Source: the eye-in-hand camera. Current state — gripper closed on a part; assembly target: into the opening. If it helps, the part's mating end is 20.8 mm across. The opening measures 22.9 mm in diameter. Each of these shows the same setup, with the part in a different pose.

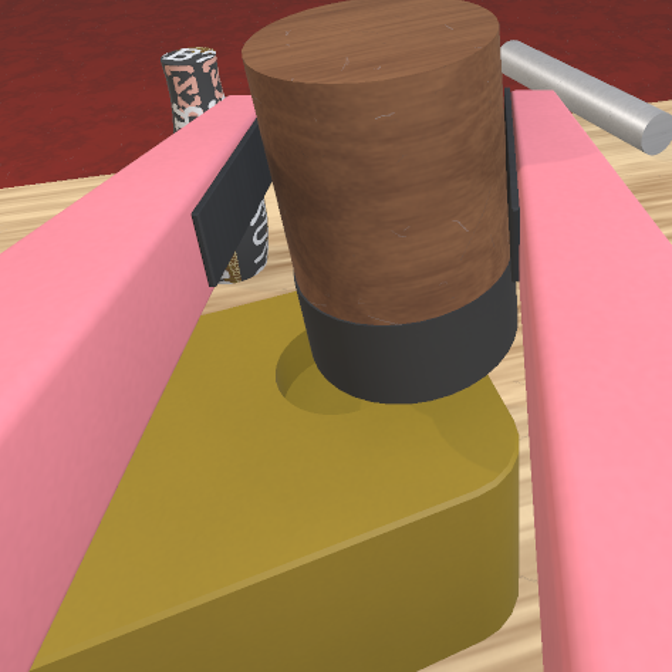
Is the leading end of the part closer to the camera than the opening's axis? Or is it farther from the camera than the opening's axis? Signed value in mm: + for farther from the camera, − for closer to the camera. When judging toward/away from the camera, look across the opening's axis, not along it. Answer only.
-6.5

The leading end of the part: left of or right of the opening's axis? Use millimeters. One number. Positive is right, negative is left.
12.1

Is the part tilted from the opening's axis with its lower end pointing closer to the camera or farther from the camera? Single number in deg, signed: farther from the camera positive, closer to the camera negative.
1

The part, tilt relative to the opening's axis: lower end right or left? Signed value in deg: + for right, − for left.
3

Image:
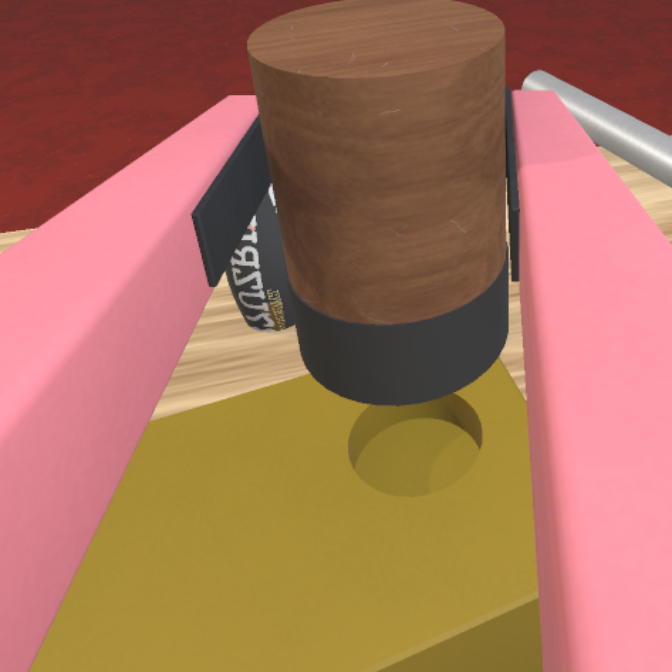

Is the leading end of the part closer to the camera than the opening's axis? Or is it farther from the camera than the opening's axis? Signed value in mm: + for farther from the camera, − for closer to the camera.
0.0

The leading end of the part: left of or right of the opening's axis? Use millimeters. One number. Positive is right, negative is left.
0.0

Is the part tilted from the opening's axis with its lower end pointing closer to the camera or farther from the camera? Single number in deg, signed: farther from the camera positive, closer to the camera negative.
0

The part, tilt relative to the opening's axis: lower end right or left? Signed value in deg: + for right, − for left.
0

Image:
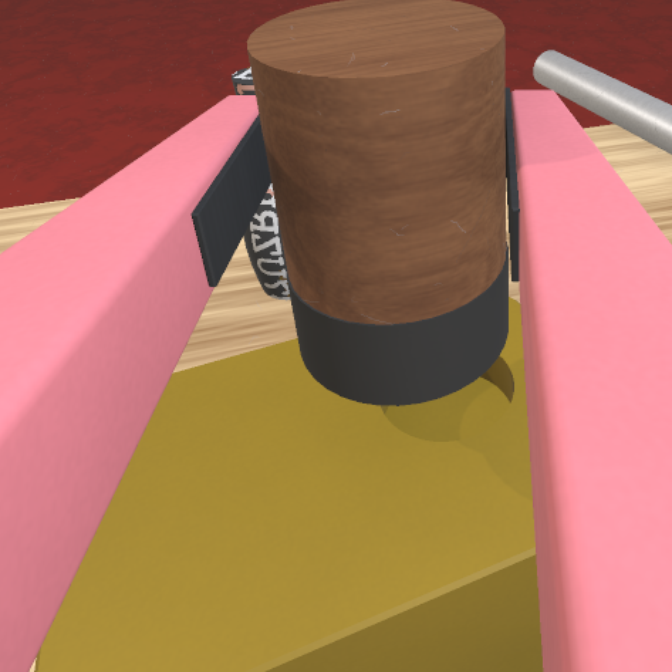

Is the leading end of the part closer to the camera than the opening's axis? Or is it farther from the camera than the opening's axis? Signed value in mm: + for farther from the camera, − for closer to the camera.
-2.4

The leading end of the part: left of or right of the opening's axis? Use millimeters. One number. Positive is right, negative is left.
-5.9

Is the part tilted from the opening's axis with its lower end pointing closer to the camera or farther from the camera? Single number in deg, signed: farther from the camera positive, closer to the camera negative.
0

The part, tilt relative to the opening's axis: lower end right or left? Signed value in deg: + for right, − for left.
0

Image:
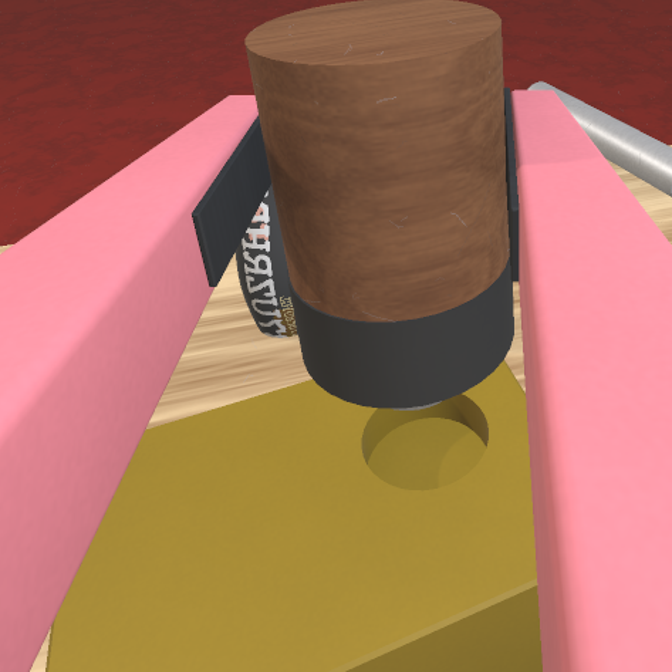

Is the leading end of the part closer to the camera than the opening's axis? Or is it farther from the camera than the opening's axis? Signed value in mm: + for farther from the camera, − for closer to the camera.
-7.2

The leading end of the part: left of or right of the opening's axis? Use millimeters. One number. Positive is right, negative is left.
-1.0

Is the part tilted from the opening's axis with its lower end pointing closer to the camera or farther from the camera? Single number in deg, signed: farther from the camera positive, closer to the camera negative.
-2

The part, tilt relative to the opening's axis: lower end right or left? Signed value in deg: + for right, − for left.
1

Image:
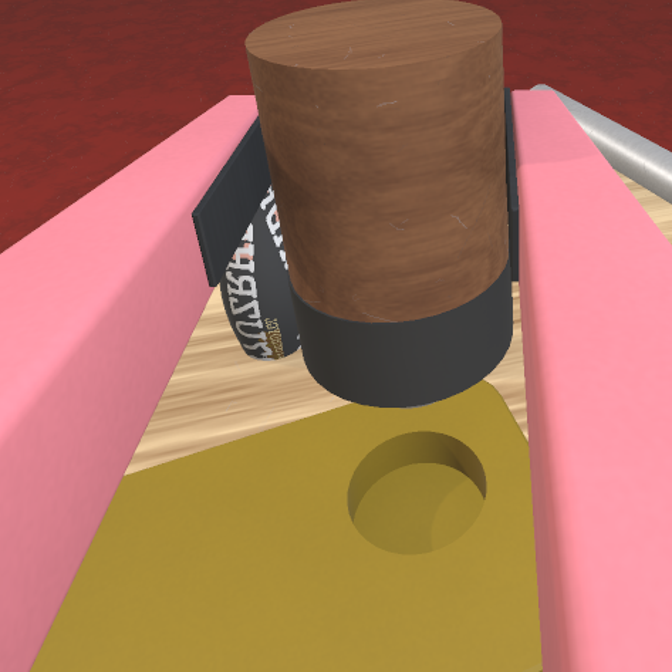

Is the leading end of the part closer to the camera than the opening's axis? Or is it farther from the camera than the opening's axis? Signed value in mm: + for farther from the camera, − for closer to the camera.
5.2

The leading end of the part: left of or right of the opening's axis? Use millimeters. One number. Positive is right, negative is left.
1.1

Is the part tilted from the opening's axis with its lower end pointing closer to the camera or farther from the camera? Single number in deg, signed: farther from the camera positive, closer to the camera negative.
-2

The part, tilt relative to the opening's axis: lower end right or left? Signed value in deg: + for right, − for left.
1

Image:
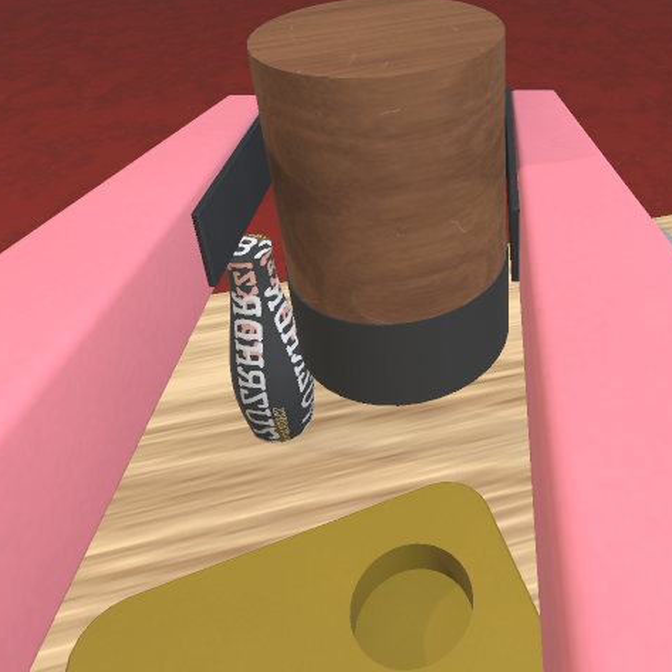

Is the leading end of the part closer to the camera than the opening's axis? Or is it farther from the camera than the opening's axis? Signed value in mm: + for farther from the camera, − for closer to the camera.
5.8

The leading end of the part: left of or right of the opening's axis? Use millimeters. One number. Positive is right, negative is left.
3.6

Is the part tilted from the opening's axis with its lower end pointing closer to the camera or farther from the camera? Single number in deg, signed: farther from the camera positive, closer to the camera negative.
0

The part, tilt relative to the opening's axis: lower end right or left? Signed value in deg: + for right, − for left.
0

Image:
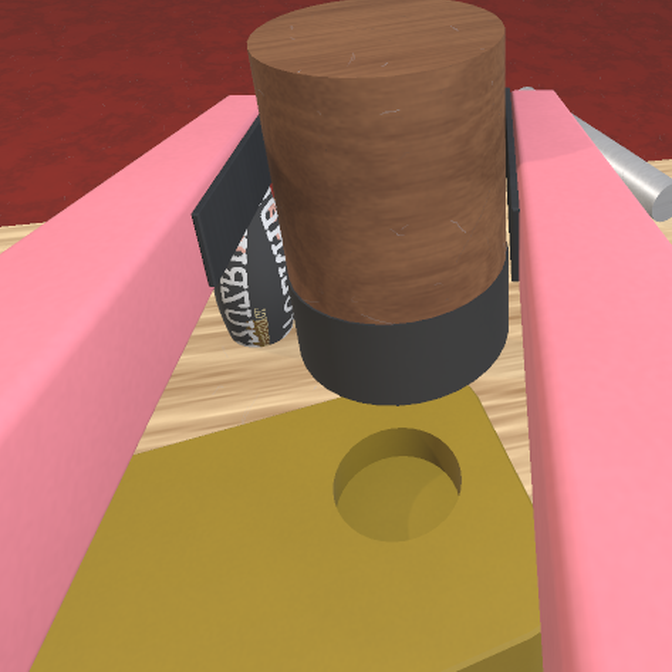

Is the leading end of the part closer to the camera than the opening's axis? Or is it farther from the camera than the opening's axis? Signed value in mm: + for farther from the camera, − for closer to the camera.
-0.4

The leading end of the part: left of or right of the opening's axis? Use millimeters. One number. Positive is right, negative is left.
2.2

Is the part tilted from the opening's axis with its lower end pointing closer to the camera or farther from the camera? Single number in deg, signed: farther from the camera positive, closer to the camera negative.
-2

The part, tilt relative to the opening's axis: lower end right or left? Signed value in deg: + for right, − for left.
3
